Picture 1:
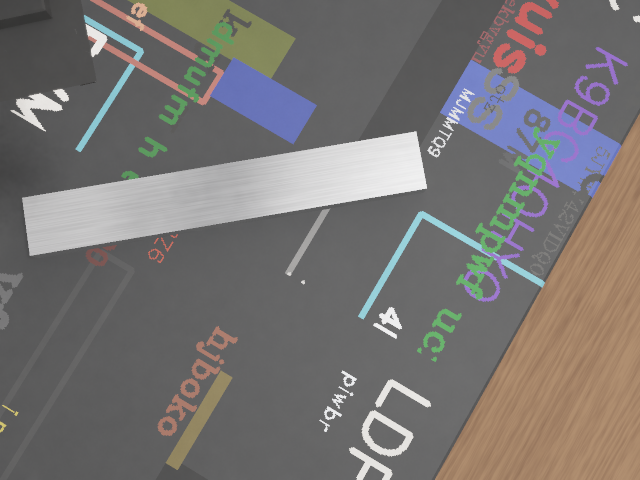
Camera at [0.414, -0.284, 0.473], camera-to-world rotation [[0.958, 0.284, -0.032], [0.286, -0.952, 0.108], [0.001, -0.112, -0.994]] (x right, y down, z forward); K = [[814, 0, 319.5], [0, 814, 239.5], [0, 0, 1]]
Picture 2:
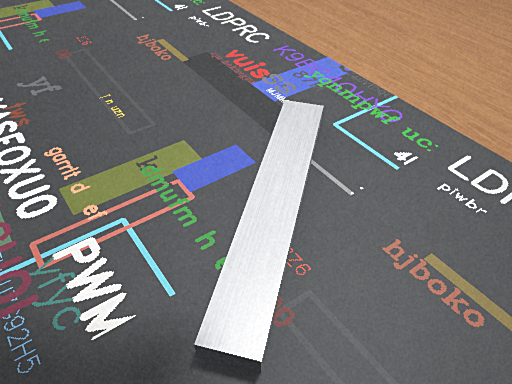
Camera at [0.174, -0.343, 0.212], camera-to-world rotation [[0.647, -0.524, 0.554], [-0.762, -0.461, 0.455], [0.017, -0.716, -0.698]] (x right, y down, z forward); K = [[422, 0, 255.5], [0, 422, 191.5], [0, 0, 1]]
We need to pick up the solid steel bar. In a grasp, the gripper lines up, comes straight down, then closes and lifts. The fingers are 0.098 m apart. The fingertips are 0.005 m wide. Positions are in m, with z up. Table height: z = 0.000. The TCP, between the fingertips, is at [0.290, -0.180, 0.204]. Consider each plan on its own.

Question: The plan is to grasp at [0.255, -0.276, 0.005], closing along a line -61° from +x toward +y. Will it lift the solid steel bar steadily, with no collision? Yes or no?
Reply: No

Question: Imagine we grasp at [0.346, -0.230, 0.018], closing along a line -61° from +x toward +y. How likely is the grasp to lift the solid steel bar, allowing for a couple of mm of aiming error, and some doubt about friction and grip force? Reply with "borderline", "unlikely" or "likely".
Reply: unlikely

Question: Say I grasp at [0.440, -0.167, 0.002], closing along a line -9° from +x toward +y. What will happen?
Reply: It slips out as the fingers close.

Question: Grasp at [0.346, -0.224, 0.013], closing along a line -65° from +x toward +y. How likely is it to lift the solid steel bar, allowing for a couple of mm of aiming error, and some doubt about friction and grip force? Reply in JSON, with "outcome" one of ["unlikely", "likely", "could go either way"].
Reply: {"outcome": "could go either way"}
